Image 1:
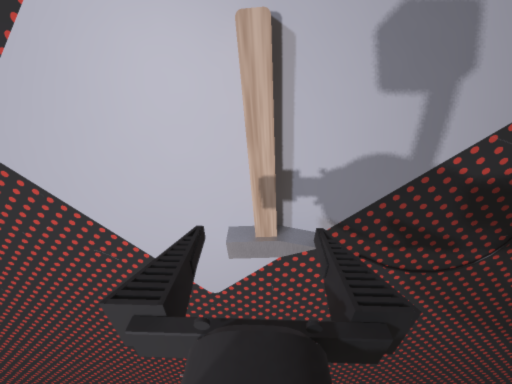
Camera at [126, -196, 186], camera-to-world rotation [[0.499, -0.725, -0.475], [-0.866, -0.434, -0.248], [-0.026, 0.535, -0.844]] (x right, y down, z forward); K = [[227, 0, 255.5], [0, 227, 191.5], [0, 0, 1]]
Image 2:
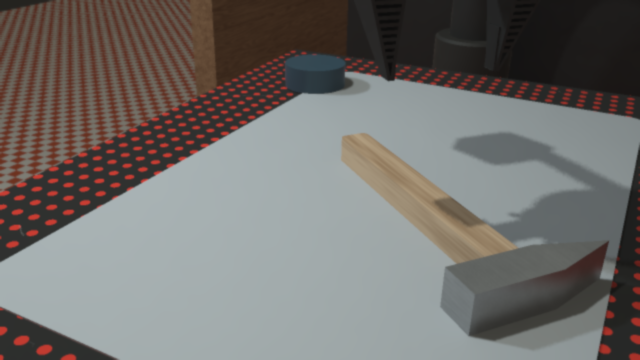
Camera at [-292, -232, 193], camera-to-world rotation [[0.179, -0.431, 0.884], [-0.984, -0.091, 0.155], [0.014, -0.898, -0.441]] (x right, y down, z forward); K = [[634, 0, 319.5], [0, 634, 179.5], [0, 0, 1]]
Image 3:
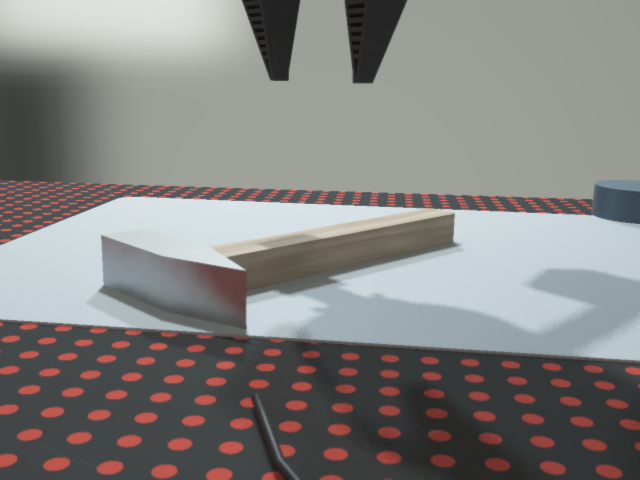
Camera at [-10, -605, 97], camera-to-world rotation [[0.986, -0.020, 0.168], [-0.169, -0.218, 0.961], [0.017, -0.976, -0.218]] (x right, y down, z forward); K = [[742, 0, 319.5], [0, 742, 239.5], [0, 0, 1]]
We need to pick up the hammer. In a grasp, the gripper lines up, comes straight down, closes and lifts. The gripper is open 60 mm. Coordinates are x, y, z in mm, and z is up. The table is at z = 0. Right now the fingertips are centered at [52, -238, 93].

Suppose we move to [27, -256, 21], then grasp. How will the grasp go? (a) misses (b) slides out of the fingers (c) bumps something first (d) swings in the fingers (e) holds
a

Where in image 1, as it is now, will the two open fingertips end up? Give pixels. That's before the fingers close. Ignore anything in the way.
[229, 201] and [297, 202]

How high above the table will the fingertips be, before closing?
21 mm
